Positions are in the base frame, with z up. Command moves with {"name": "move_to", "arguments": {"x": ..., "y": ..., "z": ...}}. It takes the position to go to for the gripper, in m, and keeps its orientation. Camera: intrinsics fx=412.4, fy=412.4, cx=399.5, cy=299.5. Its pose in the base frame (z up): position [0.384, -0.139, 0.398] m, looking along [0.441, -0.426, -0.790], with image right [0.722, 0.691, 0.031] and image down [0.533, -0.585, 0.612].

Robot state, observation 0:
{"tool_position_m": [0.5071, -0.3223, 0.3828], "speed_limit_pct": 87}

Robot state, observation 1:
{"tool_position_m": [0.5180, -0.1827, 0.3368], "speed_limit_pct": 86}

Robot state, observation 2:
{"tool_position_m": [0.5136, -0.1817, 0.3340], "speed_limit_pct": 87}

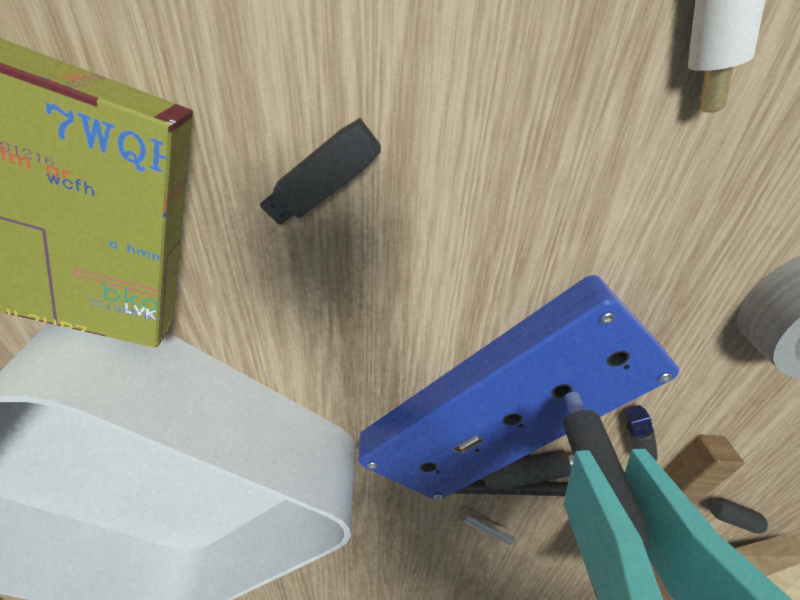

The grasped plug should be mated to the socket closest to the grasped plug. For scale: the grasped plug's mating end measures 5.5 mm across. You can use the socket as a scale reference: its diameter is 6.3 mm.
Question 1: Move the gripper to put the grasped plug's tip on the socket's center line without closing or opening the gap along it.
{"name": "move_to", "arguments": {"x": 0.5126, "y": -0.1838, "z": 0.3340}}
